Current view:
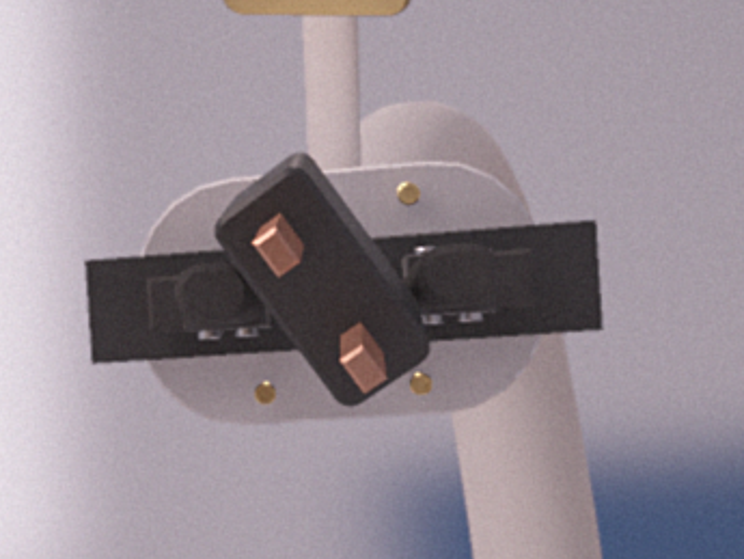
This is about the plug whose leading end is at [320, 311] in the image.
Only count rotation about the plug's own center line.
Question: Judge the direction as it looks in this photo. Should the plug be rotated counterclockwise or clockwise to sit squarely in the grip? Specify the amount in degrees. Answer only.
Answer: 32° clockwise
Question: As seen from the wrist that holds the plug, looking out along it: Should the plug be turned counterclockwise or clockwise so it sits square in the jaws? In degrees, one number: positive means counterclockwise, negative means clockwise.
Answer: 32
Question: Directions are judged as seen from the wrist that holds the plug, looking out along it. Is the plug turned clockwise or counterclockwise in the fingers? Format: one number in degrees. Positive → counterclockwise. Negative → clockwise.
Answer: -32
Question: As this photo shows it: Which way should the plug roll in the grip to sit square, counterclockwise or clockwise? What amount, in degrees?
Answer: 32° clockwise
